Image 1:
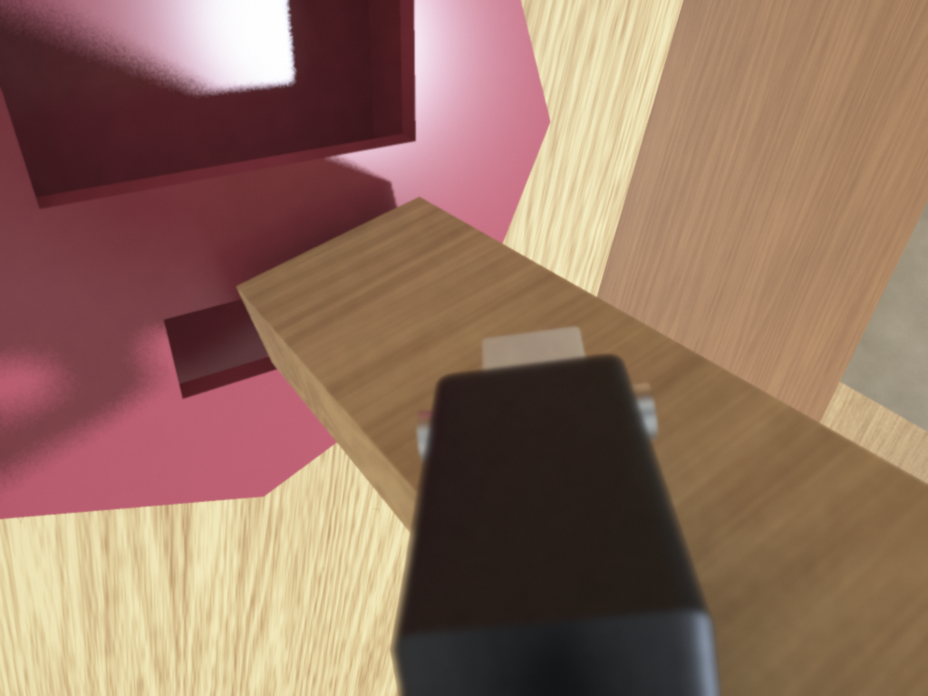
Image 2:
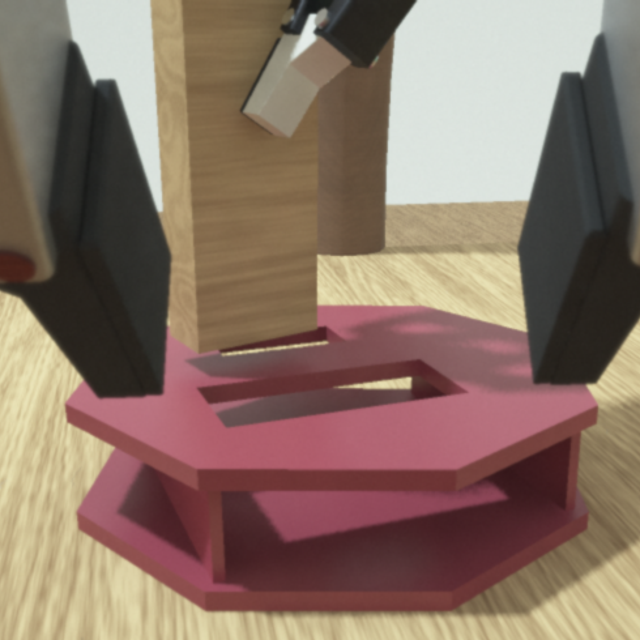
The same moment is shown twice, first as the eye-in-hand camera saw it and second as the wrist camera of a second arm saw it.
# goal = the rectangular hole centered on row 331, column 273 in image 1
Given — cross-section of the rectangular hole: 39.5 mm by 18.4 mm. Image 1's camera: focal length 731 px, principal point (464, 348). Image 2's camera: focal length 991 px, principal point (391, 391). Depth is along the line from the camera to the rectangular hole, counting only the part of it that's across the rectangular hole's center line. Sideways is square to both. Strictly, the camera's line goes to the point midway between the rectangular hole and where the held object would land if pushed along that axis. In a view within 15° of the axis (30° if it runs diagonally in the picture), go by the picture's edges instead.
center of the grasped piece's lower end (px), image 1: (346, 279)
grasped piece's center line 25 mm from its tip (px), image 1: (410, 332)
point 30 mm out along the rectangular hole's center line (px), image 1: (336, 412)
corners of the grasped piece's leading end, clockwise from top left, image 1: (236, 286), (419, 196), (439, 272), (272, 362)
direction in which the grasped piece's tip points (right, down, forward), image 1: [-0.55, -0.43, 0.71]
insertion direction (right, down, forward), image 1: [-0.55, -0.48, 0.69]
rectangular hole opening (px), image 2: (277, 340)
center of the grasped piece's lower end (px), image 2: (245, 332)
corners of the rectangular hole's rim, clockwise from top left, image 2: (207, 338), (326, 325), (346, 341), (222, 355)
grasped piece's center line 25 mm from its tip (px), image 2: (242, 249)
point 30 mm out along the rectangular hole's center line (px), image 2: (274, 245)
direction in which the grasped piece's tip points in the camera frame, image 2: [-0.03, 0.92, 0.39]
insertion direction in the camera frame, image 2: [-0.01, 0.94, 0.34]
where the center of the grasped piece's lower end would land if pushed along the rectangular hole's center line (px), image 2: (245, 356)
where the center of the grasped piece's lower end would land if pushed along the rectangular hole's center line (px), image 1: (330, 263)
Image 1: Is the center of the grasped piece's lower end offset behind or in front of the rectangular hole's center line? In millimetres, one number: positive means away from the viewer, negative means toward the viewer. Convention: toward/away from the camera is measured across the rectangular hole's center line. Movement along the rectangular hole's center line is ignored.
-3.5
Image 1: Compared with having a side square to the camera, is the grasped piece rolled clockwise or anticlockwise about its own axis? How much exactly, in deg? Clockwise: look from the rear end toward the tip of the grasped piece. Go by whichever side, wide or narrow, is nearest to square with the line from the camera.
clockwise, 26°
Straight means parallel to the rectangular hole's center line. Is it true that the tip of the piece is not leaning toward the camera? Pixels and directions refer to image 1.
Yes
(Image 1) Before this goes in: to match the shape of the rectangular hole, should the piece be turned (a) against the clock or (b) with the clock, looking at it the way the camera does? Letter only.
b
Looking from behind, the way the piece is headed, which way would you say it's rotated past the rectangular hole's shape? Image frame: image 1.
Counterclockwise.
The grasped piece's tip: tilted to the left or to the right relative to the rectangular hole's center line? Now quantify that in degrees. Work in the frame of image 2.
left, 1°
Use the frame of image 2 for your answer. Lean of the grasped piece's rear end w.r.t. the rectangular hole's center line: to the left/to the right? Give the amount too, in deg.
right, 1°
